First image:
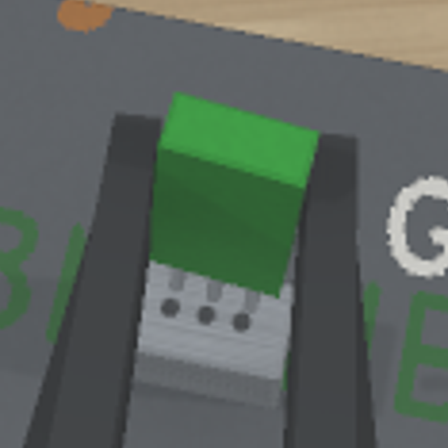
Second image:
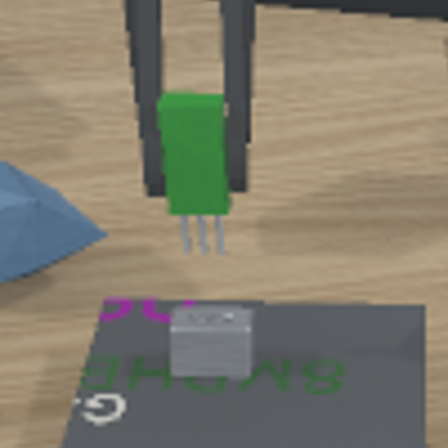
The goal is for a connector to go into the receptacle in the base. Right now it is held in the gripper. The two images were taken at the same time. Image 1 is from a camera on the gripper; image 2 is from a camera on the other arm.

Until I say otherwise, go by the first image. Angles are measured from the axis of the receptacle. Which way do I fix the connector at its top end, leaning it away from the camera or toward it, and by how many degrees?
Toward the camera, 3°
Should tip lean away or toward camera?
away
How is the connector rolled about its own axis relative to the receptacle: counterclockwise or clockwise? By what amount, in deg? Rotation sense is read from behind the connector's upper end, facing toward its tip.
clockwise, 4°
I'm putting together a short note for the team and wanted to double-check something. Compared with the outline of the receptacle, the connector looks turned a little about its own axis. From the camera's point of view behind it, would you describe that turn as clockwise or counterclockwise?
Clockwise
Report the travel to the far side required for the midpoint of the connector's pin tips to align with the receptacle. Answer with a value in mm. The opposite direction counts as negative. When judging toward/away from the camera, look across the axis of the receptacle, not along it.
+1.7
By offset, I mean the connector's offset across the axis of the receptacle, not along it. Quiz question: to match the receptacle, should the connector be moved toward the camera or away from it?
Away from it
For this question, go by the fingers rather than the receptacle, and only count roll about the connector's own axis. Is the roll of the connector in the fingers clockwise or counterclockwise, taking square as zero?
clockwise
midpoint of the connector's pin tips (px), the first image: (213, 295)
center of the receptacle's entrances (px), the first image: (206, 314)
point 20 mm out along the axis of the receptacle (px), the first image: (205, 221)
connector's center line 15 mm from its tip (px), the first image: (228, 207)
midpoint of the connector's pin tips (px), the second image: (204, 252)
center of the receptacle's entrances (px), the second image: (211, 317)
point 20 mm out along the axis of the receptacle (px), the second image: (207, 197)
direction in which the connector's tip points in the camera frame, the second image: [0.02, 0.85, 0.53]
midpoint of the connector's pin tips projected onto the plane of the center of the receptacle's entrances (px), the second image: (206, 312)
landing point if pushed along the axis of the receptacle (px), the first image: (213, 338)
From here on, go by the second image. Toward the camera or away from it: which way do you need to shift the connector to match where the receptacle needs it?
Toward
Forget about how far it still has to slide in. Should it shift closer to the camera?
Yes
